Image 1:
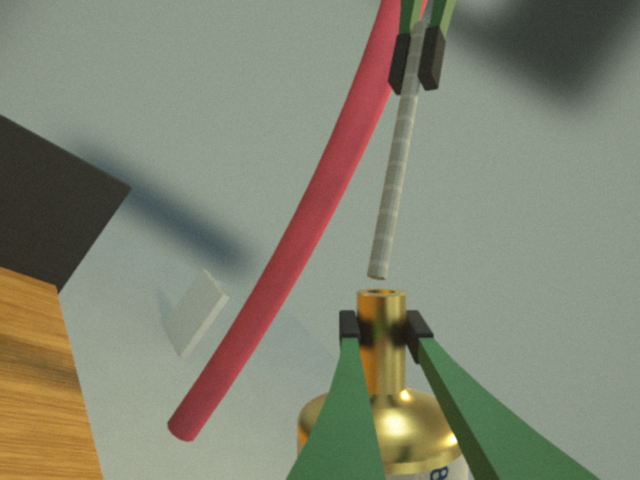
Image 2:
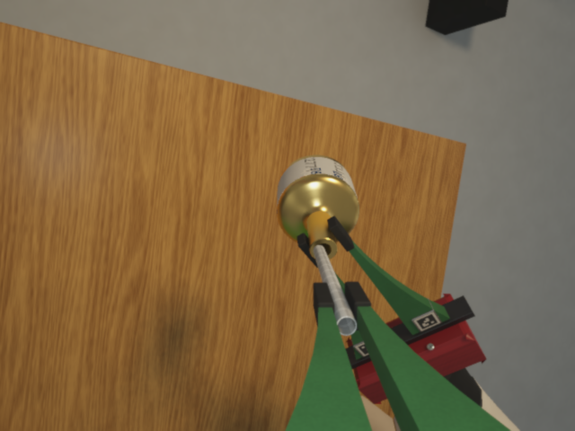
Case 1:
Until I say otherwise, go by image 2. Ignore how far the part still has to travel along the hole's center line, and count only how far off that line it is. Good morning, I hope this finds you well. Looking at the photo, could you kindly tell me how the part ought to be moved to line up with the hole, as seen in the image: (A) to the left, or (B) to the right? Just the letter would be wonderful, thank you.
B

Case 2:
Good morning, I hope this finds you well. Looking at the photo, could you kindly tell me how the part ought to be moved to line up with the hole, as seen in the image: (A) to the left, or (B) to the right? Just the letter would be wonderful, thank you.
B

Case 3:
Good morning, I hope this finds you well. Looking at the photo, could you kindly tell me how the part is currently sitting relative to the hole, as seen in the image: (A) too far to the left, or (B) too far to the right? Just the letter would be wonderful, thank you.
A

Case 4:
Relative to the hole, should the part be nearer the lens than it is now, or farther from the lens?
Farther

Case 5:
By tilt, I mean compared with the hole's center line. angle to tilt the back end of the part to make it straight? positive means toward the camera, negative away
-22°

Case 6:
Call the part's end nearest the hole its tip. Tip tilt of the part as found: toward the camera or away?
As found, the tip is tilted 22° away from the camera.

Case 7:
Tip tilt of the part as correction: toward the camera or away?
As correction, the tip should be tilted 22° toward the camera.

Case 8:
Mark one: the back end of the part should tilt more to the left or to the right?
left

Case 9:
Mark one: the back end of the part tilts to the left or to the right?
right
